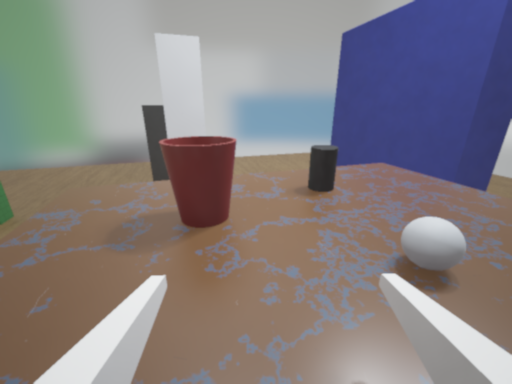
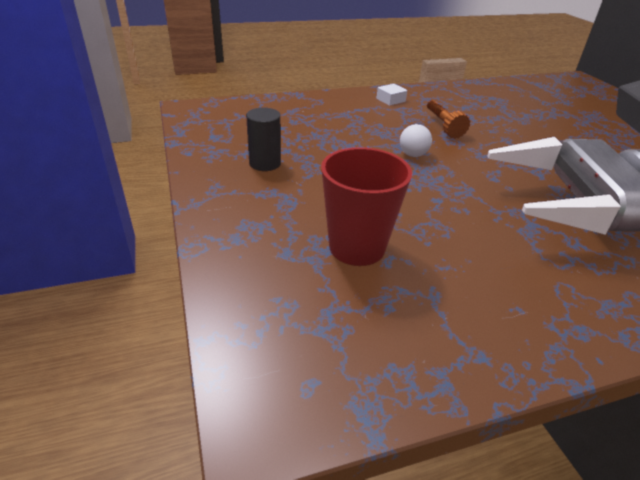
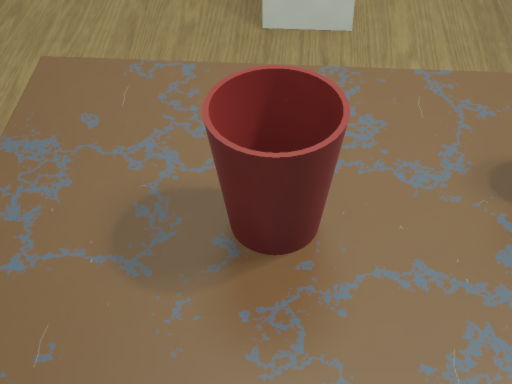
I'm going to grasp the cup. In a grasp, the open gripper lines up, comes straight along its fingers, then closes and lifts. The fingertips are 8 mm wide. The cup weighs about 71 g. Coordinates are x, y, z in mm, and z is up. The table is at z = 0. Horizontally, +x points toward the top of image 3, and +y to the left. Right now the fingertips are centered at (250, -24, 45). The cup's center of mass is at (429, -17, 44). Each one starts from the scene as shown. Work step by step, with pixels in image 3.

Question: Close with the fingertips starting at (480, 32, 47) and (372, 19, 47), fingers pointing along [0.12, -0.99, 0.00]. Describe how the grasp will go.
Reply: Open fingertips: (198, 116) and (210, 241)
Their height above the table: 47 mm
Way in: clear.
Between the pads: nothing. They close 8 mm short of it.
Answer: The fingers miss it, and close on air.

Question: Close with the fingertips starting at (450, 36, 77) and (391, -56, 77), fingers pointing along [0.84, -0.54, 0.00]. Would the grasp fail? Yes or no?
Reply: Open fingertips: (184, 108) and (348, 175)
Their height above the table: 77 mm
Way in: clear.
The fingers overlap it by 28 mm from their tips.
Width at the pads: 73 mm
Once gripped, the pads press on it about 10° from head-on.
Weight: about 71 g
Center of mass: (275, 172)
The pads can hold that.
Answer: No
